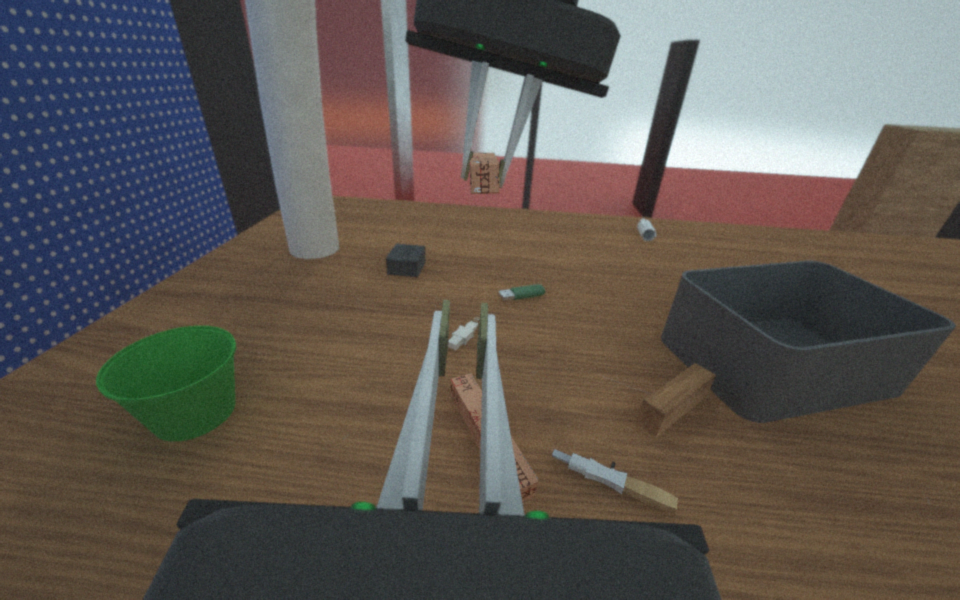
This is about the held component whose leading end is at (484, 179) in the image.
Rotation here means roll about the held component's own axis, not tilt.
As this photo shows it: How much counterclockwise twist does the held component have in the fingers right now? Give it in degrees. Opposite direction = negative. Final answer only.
+15
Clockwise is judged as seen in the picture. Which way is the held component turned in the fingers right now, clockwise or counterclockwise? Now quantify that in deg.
counterclockwise, 15°
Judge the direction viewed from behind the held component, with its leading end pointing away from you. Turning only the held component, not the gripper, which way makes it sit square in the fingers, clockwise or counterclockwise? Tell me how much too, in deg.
counterclockwise, 15°
